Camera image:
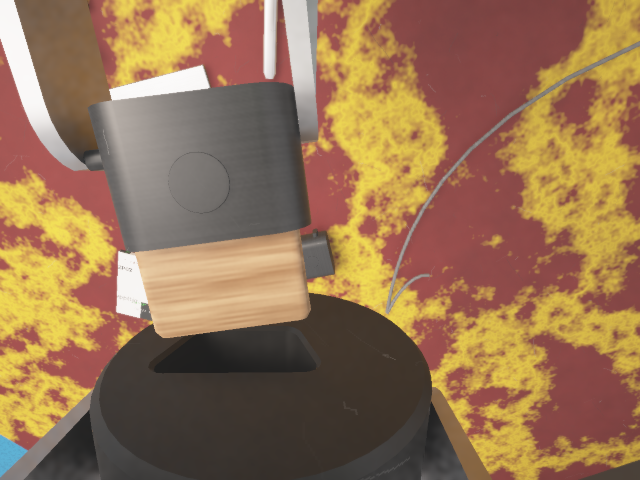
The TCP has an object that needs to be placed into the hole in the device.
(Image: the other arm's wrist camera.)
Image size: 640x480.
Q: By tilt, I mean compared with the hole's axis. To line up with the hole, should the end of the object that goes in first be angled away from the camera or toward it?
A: away

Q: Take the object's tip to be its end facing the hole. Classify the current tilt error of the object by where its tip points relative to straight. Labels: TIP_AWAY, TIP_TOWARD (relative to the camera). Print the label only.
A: TIP_TOWARD

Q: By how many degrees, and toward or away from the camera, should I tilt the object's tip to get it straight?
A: 3.2 degrees, away from the camera.

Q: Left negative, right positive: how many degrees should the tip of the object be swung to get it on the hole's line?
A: -8.0°

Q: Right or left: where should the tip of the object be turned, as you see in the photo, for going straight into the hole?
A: left
